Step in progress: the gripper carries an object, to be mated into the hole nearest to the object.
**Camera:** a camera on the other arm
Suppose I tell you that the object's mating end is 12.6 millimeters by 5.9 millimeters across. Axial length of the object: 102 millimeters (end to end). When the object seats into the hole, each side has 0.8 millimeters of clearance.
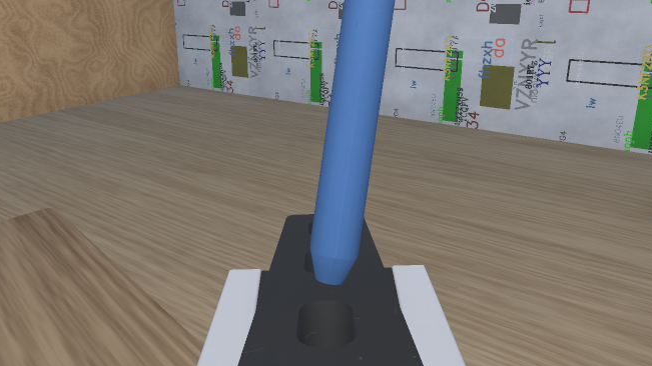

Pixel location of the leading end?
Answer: (329, 274)
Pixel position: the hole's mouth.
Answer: (326, 321)
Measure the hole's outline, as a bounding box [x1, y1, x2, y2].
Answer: [296, 300, 356, 348]
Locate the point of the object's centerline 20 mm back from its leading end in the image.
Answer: (351, 121)
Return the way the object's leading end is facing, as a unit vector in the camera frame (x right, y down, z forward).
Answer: [-0.14, 0.99, 0.03]
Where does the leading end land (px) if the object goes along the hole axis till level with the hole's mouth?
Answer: (330, 321)
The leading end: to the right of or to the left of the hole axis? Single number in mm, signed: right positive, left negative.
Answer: 0.6
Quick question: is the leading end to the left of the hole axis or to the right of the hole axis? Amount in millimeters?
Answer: right, 0.6 mm
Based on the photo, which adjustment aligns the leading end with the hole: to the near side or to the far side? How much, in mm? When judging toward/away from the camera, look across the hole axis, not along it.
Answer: 0.0 mm
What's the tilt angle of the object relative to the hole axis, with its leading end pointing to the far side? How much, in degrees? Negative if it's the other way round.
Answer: 0
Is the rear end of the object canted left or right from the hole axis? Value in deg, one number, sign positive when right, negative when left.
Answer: 10
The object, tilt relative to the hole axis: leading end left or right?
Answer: left
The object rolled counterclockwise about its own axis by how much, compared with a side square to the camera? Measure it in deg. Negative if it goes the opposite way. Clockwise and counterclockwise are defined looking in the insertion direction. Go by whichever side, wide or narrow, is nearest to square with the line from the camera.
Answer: 4
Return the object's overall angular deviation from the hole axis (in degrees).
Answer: 10°
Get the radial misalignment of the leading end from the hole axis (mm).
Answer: 0.6 mm
